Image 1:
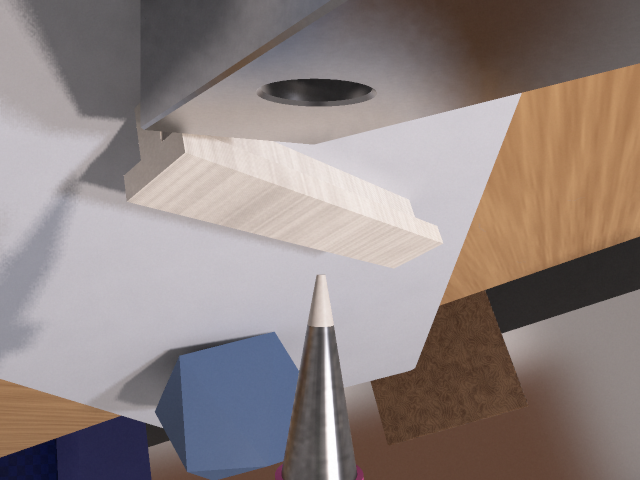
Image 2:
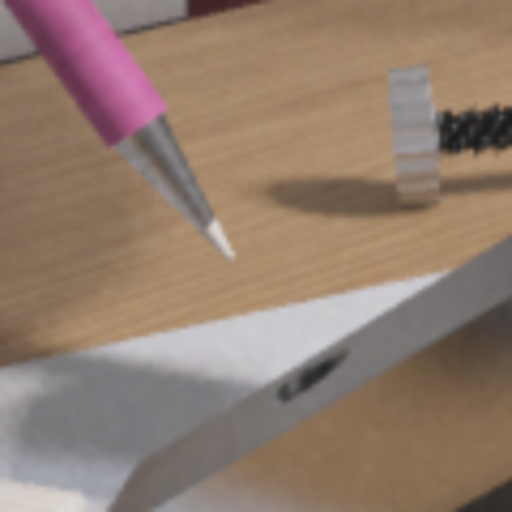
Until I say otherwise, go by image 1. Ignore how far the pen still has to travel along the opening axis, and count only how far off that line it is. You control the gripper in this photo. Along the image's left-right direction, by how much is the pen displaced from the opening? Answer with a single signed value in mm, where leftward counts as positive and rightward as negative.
-0.7 mm

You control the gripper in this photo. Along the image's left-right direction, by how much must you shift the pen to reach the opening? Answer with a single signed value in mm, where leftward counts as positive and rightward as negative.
+0.7 mm

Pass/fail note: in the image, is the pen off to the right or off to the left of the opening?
Off to the right
